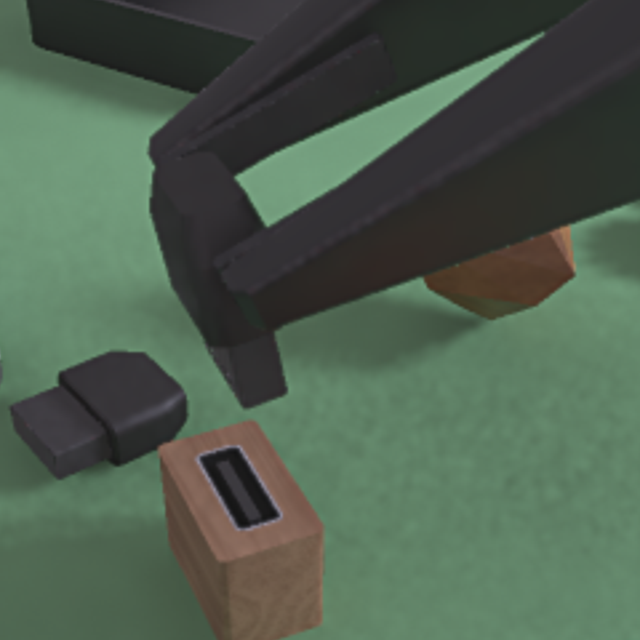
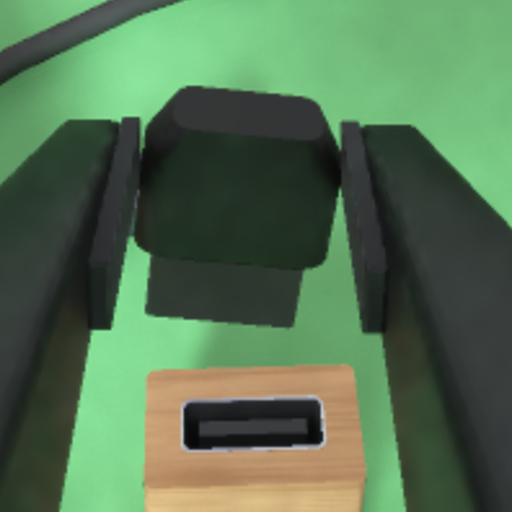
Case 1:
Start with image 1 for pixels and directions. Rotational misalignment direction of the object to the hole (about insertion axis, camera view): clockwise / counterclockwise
clockwise
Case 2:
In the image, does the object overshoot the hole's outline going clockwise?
Yes.
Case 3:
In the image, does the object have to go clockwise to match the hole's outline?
No.
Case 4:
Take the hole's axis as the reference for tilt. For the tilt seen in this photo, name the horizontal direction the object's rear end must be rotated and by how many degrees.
Right, 10.1°
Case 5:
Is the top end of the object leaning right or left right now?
Left
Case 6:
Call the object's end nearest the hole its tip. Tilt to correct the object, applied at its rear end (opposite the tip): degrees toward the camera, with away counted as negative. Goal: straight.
3.2°
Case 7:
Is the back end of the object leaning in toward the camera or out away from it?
away
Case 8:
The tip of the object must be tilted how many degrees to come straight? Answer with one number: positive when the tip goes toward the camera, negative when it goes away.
-3.2°
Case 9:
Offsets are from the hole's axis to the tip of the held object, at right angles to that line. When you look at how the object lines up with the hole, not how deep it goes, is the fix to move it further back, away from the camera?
Yes
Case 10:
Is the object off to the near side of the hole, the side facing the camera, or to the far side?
near
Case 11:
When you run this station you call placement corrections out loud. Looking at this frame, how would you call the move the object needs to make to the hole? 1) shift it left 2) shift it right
1
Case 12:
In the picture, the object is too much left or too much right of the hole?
Too much right
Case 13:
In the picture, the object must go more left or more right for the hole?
More left
